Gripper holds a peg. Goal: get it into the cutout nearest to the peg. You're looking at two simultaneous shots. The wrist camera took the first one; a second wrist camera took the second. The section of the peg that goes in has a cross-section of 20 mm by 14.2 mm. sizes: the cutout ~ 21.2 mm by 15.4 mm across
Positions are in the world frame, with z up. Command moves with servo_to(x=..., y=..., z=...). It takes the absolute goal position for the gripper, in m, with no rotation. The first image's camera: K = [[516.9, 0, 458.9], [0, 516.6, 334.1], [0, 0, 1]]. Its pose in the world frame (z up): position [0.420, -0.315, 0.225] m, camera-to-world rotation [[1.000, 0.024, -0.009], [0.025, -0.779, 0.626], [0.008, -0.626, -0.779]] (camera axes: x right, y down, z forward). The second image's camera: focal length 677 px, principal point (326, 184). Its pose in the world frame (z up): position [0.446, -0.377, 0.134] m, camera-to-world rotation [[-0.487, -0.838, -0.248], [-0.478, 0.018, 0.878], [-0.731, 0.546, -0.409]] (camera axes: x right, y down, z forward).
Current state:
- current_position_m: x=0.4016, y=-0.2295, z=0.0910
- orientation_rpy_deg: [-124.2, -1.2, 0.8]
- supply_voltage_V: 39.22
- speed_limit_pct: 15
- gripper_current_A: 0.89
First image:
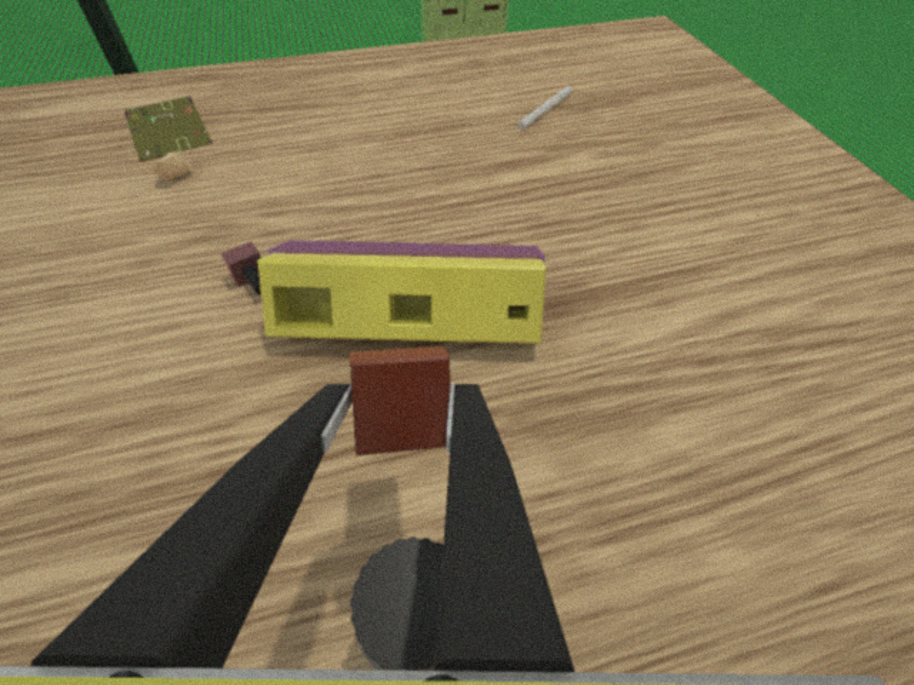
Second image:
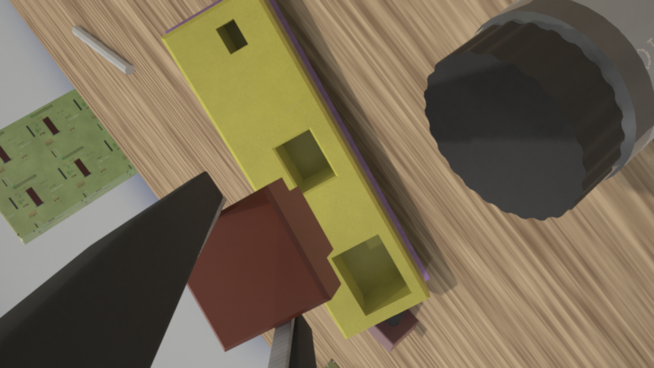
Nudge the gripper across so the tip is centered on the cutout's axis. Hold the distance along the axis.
servo_to(x=0.3998, y=-0.2295, z=0.0910)
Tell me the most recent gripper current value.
0.89 A
